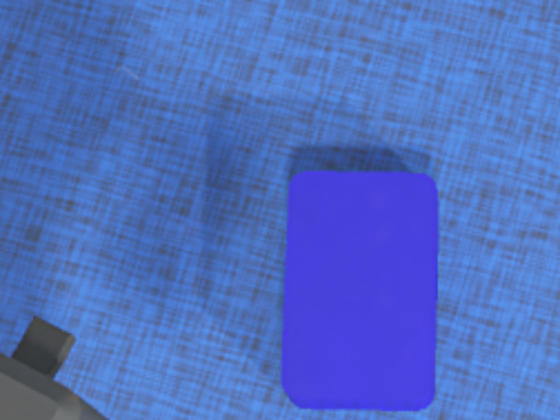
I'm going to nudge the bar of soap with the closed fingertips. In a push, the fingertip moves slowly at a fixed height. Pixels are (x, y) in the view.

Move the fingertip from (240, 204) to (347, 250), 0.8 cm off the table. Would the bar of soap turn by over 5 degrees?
Yes
